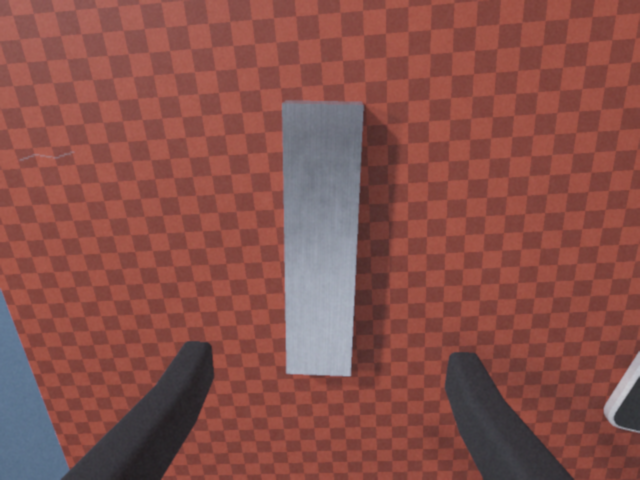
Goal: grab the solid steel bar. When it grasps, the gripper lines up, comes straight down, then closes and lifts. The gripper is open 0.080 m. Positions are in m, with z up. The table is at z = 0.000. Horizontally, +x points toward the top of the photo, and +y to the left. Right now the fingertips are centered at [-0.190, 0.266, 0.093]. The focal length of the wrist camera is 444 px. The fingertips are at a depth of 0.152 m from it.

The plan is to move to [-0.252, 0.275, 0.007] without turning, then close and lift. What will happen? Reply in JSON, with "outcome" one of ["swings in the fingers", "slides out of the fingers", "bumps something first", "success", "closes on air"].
{"outcome": "swings in the fingers"}
